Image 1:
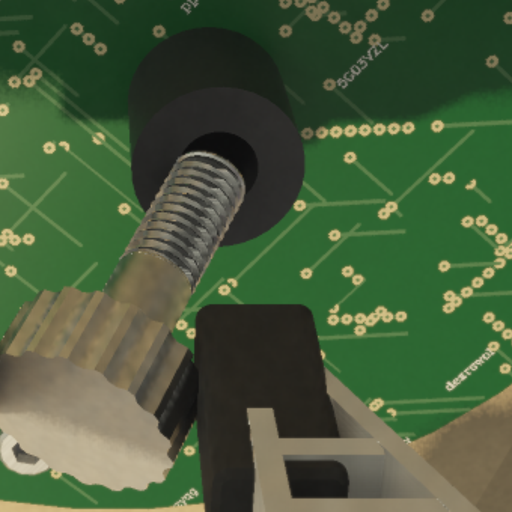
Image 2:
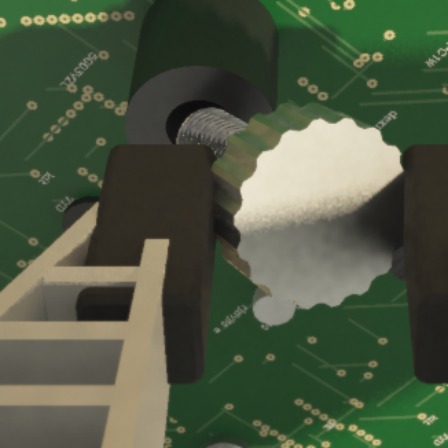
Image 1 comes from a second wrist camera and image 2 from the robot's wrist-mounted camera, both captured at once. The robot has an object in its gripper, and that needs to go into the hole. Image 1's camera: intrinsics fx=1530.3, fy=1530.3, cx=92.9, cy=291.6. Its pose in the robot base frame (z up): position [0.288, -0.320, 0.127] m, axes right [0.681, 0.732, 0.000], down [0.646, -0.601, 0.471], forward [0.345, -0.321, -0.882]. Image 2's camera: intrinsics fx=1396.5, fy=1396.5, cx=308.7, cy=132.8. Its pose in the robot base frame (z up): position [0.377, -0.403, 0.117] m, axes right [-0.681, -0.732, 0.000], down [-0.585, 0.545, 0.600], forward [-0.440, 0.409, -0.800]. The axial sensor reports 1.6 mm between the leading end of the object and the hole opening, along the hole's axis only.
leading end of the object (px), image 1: x=211, y=177
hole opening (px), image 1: x=218, y=169
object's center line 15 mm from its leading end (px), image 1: x=133, y=318
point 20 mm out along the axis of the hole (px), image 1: x=239, y=290
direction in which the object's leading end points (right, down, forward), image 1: [0.41, -0.71, 0.57]
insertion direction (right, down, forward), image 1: [0.00, -0.47, 0.88]
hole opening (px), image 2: x=200, y=128
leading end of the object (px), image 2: x=206, y=139
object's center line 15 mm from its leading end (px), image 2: x=273, y=181
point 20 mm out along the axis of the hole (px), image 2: x=184, y=282
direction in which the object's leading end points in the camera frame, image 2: [-0.41, -0.22, 0.88]
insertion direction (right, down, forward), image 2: [0.00, -0.60, 0.80]
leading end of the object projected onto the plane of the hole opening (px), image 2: x=207, y=128
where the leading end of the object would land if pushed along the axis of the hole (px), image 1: x=209, y=169

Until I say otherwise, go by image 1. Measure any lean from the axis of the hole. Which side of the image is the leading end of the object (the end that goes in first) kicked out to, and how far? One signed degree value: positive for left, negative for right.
-28°

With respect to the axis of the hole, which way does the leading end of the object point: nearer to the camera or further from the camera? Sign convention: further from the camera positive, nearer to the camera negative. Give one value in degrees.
-18

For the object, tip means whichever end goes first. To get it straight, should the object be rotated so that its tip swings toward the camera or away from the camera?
Away from the camera

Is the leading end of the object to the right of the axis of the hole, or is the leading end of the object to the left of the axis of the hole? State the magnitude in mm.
left, 0.6 mm

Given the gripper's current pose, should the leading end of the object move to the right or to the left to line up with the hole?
right

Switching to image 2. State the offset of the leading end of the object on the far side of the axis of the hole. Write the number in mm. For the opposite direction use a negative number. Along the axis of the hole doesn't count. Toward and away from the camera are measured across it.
-0.1

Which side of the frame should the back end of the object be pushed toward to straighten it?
Left
